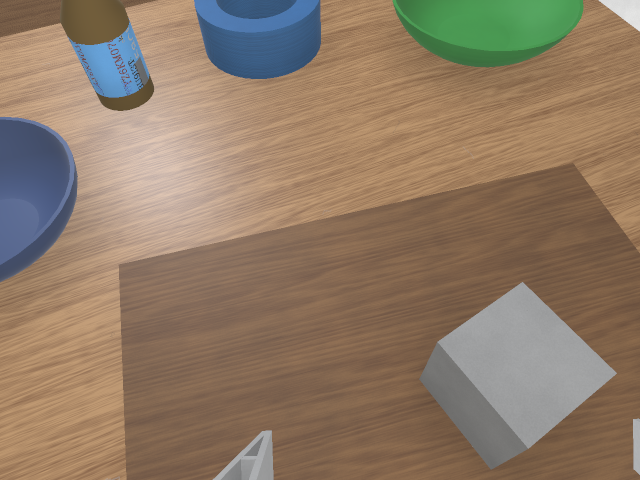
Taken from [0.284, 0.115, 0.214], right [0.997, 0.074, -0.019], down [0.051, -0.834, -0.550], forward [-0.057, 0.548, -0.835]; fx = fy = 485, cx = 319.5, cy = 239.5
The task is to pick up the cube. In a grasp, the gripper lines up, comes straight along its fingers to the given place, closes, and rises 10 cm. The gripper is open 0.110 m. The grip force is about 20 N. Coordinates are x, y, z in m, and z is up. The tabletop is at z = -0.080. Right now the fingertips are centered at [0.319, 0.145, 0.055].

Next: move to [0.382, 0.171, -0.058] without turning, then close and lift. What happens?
It slips out as the fingers close.
